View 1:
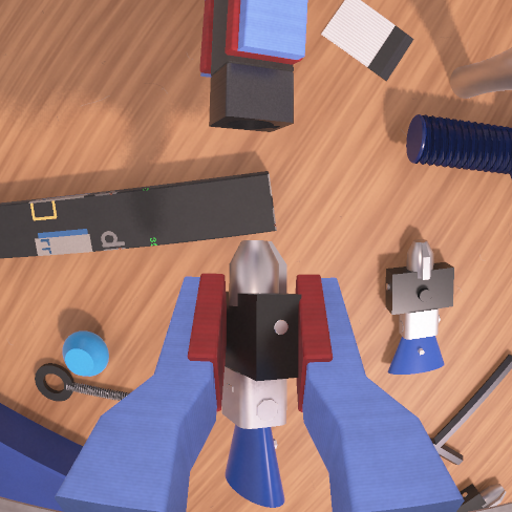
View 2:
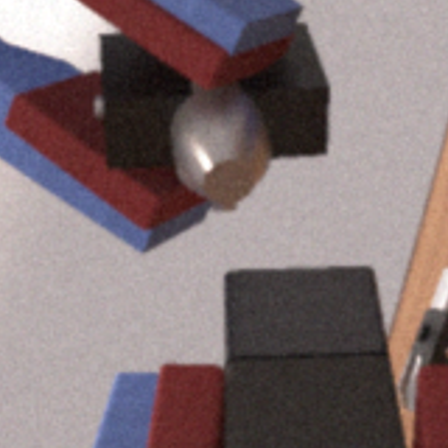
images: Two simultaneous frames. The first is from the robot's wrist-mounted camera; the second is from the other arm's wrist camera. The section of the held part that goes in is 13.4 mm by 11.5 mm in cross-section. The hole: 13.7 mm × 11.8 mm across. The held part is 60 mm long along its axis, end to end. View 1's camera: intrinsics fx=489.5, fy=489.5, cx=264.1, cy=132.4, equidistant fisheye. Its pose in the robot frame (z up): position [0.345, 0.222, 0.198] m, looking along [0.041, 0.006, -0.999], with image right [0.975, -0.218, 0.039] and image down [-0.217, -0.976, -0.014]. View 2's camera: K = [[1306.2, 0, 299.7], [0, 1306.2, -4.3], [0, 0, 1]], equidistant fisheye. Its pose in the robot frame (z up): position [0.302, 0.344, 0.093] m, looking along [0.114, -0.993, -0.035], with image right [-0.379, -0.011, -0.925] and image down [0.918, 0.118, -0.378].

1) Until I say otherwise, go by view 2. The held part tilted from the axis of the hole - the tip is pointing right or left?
right

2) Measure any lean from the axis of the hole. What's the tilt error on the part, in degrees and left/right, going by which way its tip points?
6° right

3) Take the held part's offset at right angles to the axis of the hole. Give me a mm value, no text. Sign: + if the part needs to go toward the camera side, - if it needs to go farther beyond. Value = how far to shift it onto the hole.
-1

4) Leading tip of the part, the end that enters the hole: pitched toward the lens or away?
Away

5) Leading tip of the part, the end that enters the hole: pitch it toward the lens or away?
Toward the lens
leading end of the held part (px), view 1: x=254, y=241
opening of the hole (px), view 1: x=250, y=124
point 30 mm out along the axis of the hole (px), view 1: x=248, y=245
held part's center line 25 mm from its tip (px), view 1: x=253, y=348
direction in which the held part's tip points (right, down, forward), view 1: [0.01, -0.96, 0.29]
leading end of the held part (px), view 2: x=229, y=182
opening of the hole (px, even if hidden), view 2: x=299, y=343
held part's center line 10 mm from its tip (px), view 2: x=219, y=137
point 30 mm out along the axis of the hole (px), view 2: x=285, y=184
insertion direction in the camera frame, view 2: [0.05, 0.39, -0.92]
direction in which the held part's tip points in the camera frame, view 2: [0.16, 0.42, -0.89]
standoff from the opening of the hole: 29 mm
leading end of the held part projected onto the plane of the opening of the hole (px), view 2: x=231, y=334
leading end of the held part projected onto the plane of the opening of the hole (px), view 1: x=256, y=119

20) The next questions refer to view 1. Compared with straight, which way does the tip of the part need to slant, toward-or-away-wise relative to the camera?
Toward the camera

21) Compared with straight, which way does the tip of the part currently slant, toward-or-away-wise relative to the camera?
Away from the camera
